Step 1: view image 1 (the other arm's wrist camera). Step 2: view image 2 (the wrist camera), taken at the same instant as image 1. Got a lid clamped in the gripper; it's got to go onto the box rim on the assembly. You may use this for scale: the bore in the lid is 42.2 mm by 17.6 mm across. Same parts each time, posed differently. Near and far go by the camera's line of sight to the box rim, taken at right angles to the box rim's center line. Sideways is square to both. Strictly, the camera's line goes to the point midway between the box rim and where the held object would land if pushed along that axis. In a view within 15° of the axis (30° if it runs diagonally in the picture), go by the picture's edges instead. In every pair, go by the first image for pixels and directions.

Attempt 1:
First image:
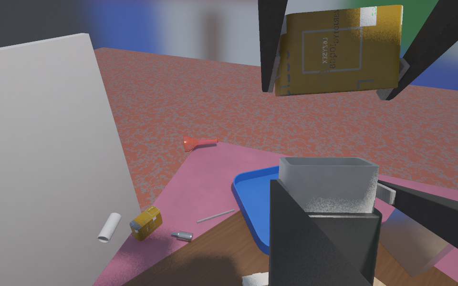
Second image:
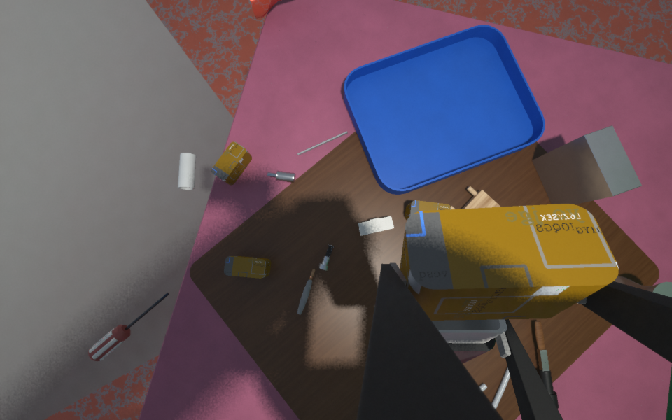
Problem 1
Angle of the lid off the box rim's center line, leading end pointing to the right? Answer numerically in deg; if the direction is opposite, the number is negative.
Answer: 3

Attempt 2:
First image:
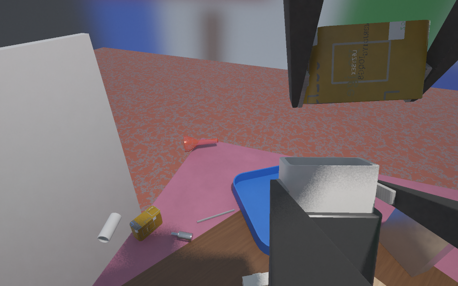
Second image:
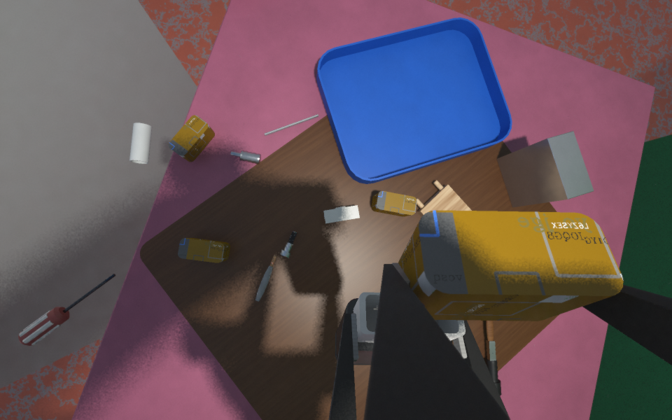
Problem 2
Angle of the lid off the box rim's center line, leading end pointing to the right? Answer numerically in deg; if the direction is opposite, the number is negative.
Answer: 2

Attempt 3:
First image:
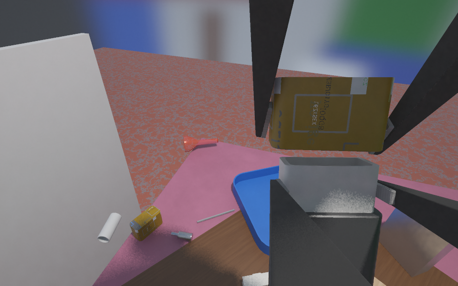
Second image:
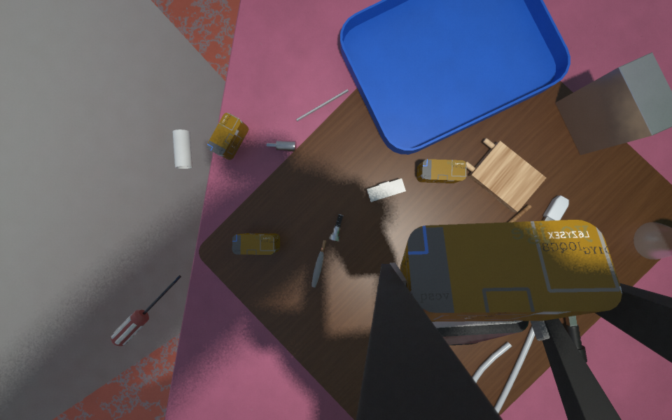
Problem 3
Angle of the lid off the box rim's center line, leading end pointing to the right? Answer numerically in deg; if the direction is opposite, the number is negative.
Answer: -2

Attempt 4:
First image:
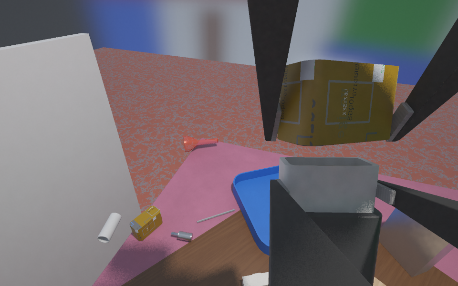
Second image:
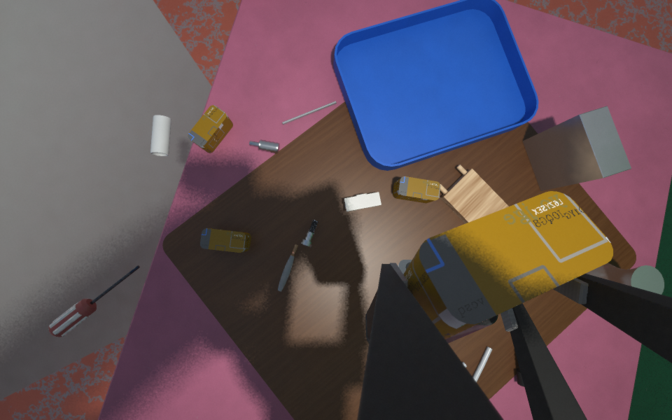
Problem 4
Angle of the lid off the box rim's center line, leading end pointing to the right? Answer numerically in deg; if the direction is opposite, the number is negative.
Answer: 0

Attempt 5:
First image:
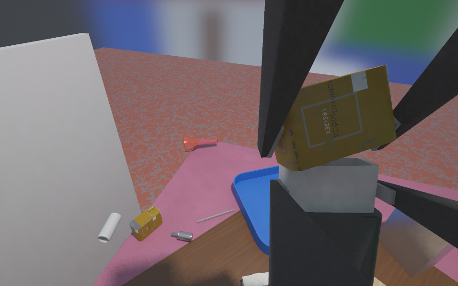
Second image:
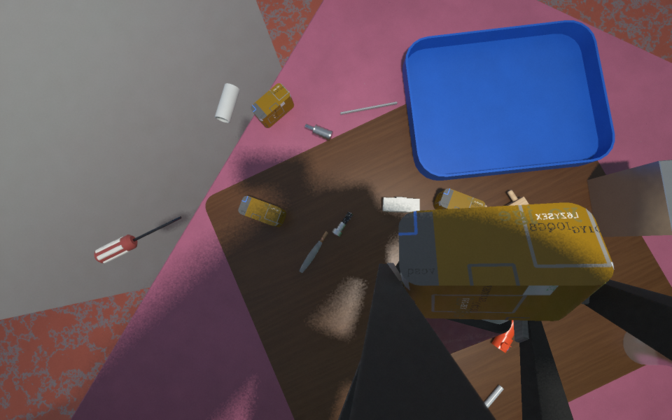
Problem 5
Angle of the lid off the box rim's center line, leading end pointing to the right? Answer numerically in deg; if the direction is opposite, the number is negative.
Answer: 14
